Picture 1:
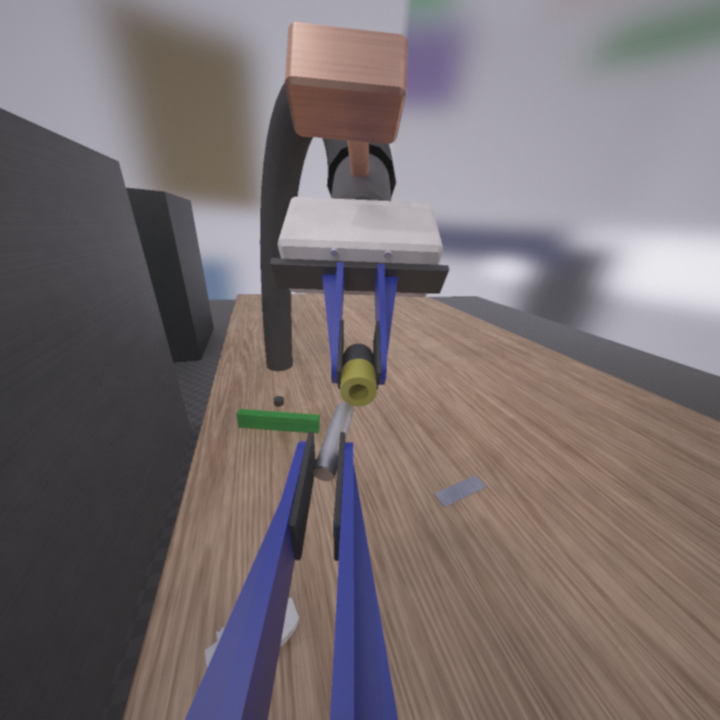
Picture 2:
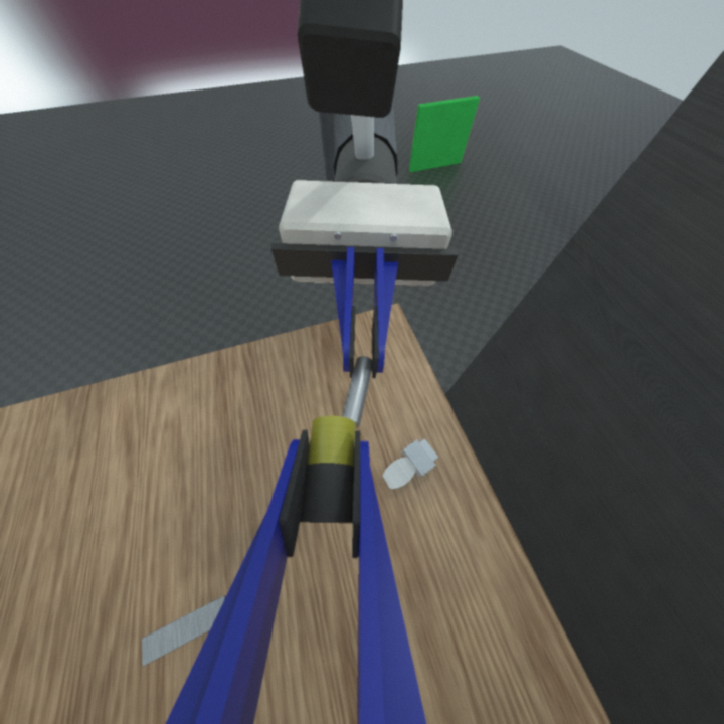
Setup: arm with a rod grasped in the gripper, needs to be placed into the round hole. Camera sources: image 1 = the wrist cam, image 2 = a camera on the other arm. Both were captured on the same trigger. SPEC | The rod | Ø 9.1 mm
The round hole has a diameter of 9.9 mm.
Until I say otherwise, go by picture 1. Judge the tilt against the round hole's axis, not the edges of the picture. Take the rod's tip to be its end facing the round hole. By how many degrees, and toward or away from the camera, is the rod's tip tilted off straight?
3.0 degrees, toward the camera.

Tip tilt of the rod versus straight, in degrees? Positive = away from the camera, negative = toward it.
-3.0°

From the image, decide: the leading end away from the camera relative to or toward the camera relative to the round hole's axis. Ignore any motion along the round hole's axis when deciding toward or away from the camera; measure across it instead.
away

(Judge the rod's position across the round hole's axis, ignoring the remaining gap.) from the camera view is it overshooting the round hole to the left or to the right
to the left

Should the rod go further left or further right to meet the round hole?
right

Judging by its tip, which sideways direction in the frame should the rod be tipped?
Left

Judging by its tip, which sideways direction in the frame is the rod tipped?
Right
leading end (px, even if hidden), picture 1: (345, 408)
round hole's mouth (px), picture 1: (358, 392)
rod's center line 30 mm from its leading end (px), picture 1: (327, 461)
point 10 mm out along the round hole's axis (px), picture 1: (358, 406)
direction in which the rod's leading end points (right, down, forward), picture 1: [0.18, -0.52, 0.83]
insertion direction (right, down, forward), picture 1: [-0.01, -0.49, 0.87]
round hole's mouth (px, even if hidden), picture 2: (333, 423)
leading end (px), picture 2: (349, 425)
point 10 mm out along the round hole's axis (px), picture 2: (335, 400)
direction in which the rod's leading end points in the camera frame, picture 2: [-0.20, 0.79, -0.57]
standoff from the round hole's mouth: 2 mm
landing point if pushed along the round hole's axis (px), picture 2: (349, 429)
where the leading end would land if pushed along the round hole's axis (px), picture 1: (345, 405)
